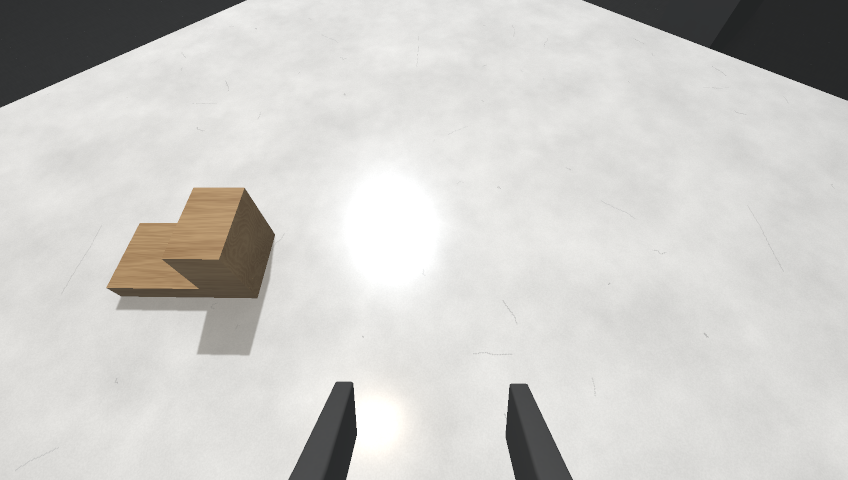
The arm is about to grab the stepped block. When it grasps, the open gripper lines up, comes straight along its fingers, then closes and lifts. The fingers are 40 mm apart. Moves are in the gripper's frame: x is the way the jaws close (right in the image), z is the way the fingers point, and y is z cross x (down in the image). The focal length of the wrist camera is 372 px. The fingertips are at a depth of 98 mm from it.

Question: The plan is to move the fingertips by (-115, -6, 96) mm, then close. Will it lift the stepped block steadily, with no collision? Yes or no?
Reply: Yes

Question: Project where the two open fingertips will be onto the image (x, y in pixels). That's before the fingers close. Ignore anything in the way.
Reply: (167, 258) and (245, 258)

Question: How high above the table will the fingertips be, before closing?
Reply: 38 mm
